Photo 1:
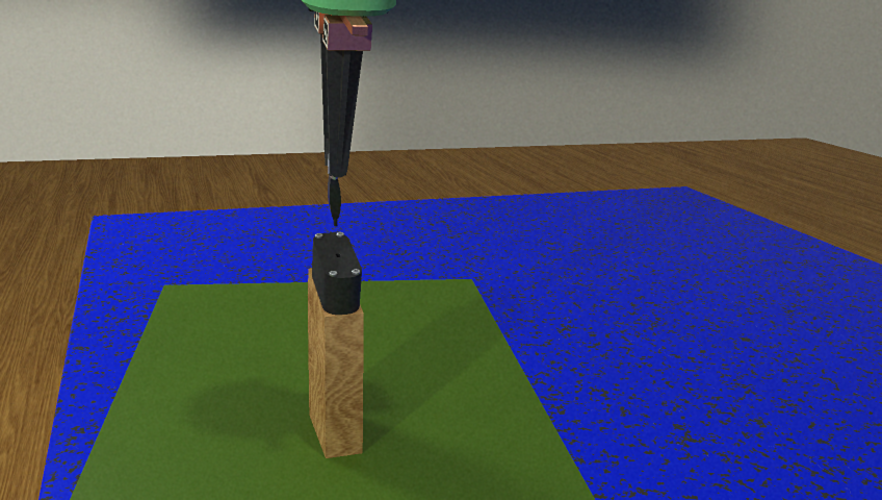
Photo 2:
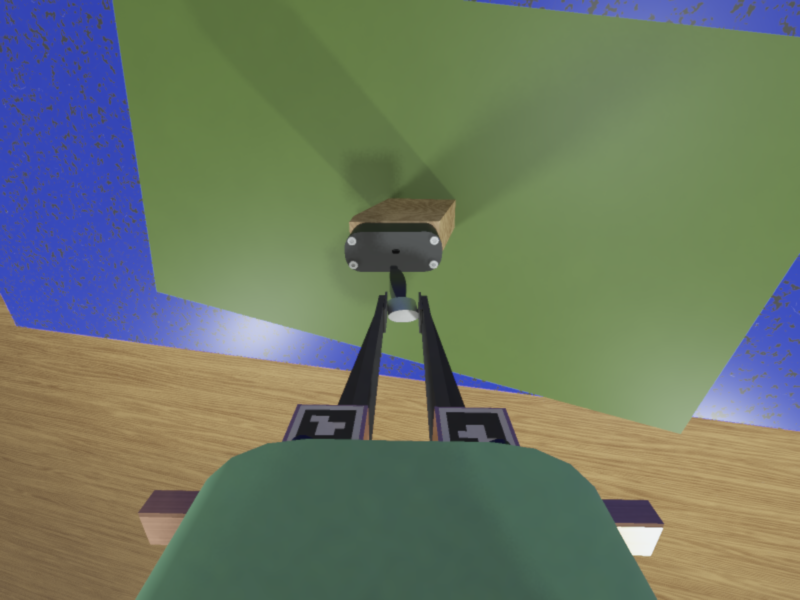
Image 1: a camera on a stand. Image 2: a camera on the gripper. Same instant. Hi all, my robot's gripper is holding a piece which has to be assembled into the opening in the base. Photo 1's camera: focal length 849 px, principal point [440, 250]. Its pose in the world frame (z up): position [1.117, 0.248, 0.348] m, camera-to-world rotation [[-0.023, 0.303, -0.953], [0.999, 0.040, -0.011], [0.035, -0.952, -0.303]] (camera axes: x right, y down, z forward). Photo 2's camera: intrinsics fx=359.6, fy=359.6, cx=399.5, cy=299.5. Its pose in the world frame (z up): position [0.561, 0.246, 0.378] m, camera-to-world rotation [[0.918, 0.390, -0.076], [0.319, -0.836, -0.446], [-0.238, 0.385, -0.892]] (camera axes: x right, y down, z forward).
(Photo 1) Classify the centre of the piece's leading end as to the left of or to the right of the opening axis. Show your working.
Tip at [335, 224], opening at [338, 255]
Gap along the axis ≈ 25.2 mm
Pushed straight in, it lands at [334, 255]
Its miss has a component of 4.2 px left
Scale that way ≈ 1.38 px/mm
Offset = 4.2 / 1.38 = 3.0 mm
=> Left
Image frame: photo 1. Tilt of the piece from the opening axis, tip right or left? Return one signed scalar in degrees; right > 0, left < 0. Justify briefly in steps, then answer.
Tip at [335, 224]
30 mm back along its center line: [334, 190]
If it were straight, that would be at [337, 187]
The difference has a component of 3.2 px left
At about 1.45 px/mm, that's 3.2 / 1.45 = 2.2 mm
Its back end leans asin(2.2 / 30) = 4° that way, so its tip points right
=> 4
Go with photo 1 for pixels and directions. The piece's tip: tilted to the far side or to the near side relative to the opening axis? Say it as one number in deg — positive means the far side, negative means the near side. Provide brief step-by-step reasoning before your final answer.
If it were straight, the piece would be seen about 61° from end-on
It's seen about 54° from end-on
Its back end leans 61 - 54 = 7° to the near side, so its tip points to the far side
=> 7
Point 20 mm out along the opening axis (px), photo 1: [339, 231]
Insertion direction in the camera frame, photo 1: [-0.10, 0.86, 0.50]
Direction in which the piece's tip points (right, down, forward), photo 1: [-0.04, 0.79, 0.62]
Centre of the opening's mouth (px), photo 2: [395, 251]
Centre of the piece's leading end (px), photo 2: [393, 267]
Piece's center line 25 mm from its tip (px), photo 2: [397, 286]
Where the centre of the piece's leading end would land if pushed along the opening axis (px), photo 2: [394, 255]
